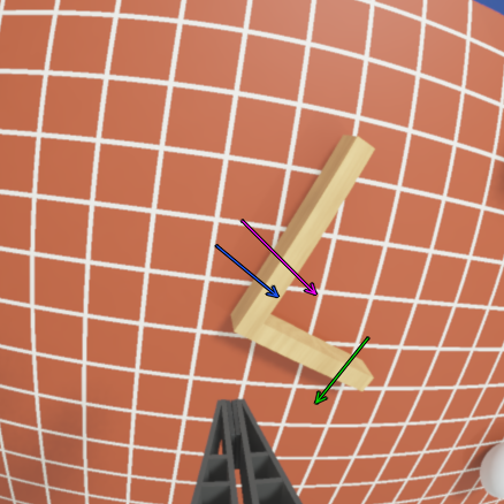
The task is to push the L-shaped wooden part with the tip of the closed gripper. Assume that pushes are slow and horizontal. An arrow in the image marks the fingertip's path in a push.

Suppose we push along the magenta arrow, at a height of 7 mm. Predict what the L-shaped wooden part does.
It slides along with almost no turn.
